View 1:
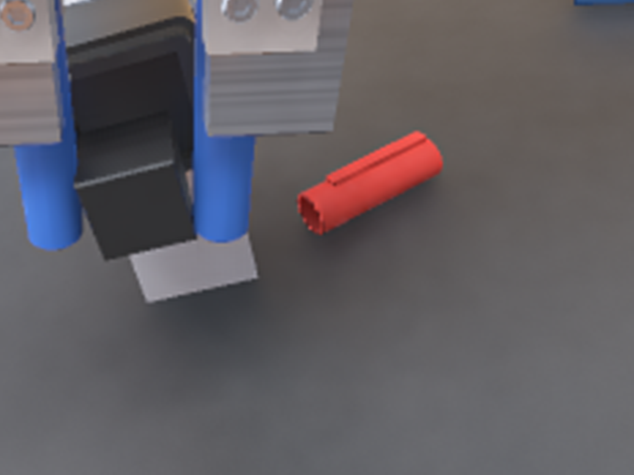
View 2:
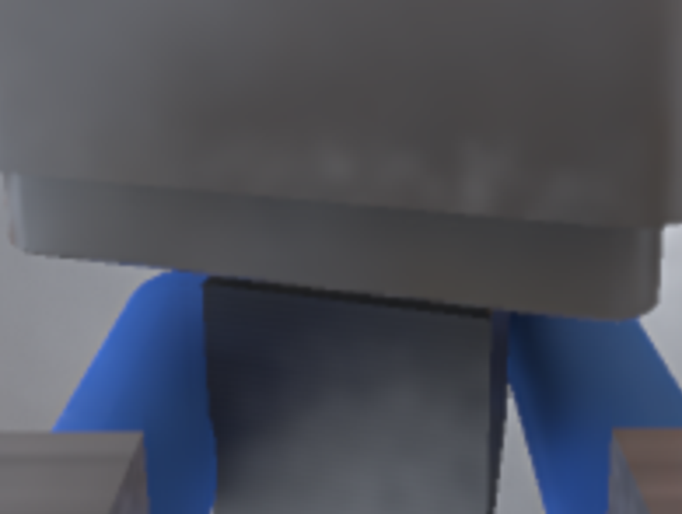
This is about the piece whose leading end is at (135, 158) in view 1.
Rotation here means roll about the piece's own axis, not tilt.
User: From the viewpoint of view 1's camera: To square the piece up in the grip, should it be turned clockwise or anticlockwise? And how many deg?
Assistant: 14° clockwise
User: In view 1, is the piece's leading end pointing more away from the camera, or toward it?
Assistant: Away
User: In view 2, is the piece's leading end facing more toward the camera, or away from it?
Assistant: Toward
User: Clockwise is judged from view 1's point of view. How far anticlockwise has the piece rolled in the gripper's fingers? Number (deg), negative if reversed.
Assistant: +14
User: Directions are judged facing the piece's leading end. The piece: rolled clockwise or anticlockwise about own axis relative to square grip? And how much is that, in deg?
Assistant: 14° clockwise
